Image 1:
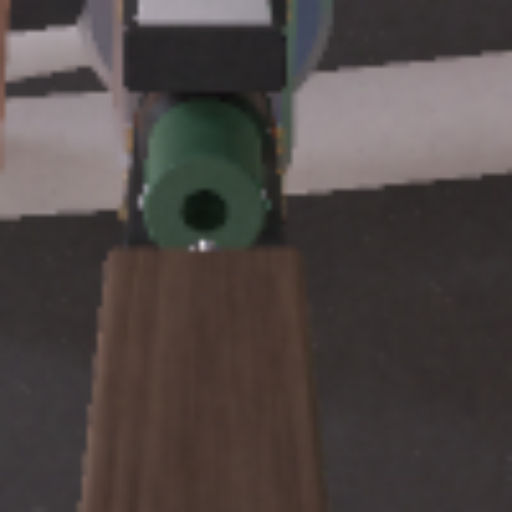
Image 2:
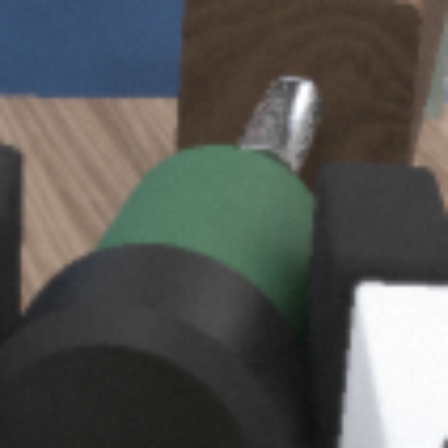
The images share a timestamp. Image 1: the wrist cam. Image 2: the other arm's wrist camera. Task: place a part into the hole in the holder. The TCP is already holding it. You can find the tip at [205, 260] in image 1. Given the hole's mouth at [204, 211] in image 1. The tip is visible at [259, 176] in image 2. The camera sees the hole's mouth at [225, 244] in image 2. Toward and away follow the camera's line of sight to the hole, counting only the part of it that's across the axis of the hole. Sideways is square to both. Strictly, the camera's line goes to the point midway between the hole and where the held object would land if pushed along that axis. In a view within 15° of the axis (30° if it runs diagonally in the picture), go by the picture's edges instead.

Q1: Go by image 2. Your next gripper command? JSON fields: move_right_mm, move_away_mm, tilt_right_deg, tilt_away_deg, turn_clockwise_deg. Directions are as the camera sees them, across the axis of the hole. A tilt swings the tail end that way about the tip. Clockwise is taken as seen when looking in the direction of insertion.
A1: {"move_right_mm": -0.1, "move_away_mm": 0.0, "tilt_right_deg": 0, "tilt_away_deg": 0, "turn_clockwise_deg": 0}
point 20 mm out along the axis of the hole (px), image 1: [204, 283]
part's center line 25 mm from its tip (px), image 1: [204, 363]
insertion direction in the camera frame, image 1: [0.00, -0.42, 0.91]
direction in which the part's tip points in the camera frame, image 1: [0.00, -0.42, 0.91]
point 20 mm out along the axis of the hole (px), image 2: [271, 148]
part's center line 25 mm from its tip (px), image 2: [304, 81]
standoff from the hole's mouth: 13.7 mm
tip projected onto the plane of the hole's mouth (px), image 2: [227, 244]
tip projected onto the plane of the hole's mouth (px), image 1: [205, 212]
